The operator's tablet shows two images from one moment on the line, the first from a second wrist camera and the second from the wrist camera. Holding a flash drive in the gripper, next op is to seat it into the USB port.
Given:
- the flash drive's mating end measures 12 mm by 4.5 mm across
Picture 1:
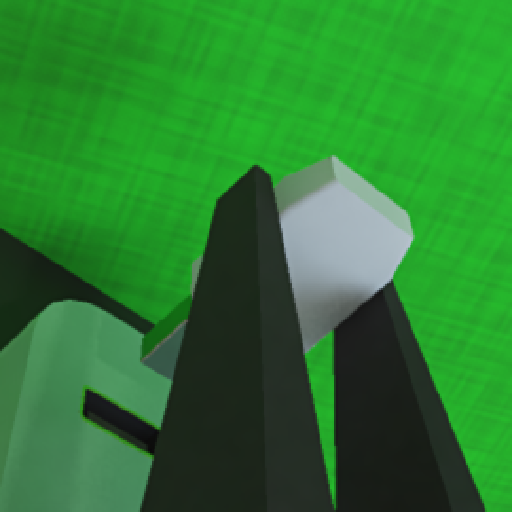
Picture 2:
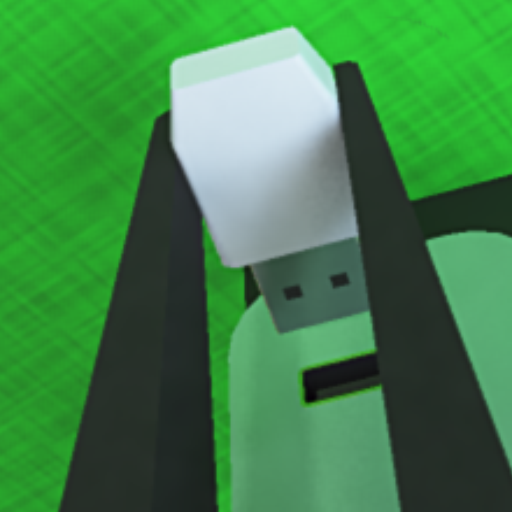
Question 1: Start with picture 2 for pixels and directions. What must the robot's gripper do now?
It's lined up and straight, so slide it straight in.

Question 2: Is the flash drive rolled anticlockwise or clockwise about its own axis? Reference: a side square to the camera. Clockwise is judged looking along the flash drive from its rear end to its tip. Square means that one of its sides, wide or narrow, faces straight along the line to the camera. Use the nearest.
clockwise
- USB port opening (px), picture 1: (122, 423)
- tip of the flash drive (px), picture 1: (177, 372)
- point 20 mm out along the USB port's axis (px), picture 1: (225, 331)
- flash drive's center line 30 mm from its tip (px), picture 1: (341, 224)
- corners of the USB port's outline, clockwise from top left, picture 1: (85, 387), (160, 430), (158, 459), (81, 416)
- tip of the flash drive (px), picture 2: (328, 307)
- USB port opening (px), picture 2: (354, 374)
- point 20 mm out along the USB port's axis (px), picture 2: (307, 249)
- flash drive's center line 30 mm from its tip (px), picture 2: (249, 99)
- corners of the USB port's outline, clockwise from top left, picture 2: (301, 371), (403, 344), (409, 378), (304, 405)
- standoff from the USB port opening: 11.0 mm
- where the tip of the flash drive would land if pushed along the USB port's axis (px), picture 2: (353, 374)
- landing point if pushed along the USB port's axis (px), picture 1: (121, 422)

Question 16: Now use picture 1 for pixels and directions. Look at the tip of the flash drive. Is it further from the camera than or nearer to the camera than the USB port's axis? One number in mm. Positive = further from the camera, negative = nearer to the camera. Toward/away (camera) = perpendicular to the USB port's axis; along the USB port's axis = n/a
-0.1

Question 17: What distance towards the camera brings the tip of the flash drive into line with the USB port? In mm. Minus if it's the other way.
-0.1
